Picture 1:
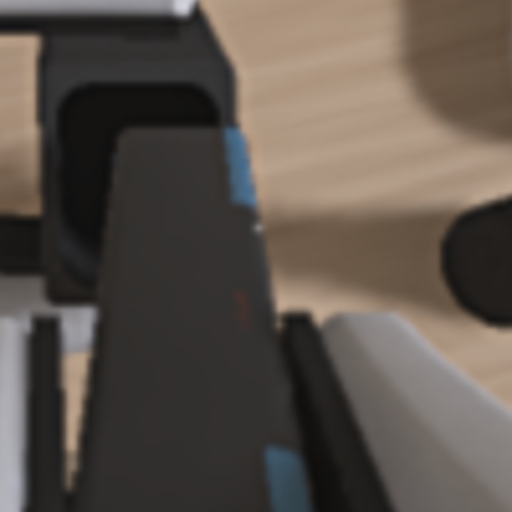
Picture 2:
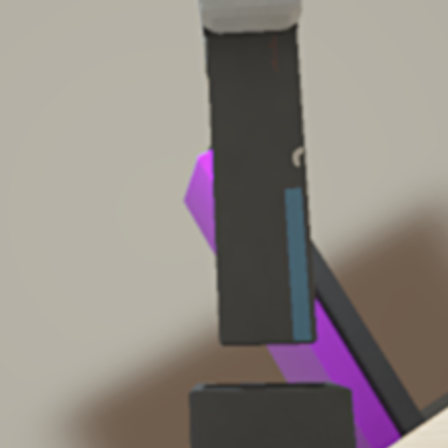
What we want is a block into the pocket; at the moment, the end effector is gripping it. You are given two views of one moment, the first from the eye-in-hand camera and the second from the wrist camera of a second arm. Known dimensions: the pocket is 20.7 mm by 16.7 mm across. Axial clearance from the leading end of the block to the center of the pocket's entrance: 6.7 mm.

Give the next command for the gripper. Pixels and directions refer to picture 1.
Tilt the block's rear end 4.0 degrees to the right, pivoting on its leading end. Shift the block 3.8 mm to the left. Then slide it straight in.
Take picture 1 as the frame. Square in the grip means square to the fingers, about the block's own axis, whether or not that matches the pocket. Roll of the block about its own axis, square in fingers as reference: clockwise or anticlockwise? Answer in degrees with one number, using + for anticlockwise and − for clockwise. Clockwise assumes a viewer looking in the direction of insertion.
0.0
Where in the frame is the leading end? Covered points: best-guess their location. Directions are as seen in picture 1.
x=185, y=211
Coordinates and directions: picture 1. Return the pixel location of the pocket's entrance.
x=140, y=185
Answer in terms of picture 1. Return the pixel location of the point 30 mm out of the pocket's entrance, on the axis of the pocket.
x=159, y=287
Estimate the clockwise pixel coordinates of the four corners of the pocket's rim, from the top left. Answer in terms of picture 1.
x=53, y=83, x=219, y=80, x=228, y=288, x=61, y=290
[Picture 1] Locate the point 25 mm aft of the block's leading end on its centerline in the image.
x=187, y=301
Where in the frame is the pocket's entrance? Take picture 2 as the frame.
x=266, y=385
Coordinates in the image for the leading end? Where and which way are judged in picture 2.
x=266, y=343
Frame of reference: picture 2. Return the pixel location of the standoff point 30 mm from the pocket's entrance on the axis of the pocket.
x=256, y=206
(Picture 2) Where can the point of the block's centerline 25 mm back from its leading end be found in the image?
x=258, y=200
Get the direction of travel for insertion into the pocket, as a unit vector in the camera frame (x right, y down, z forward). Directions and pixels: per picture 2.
[0.02, 0.98, -0.22]
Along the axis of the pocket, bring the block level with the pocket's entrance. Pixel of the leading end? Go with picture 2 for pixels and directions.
x=268, y=384
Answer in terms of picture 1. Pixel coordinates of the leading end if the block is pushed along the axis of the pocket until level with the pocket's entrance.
x=180, y=191
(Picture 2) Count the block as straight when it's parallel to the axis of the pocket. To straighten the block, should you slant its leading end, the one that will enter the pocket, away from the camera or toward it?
toward
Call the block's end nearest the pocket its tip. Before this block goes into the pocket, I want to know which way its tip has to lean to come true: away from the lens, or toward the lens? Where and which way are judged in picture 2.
Toward the lens
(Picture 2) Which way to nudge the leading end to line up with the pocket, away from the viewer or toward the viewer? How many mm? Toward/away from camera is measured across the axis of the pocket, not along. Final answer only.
toward, 4.0 mm
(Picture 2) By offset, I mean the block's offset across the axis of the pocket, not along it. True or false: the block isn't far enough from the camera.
False
